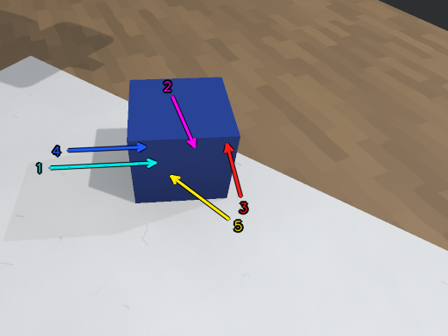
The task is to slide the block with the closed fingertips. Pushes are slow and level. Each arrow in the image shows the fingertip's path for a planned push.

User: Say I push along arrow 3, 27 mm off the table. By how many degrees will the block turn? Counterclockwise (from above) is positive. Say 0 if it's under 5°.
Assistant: 34
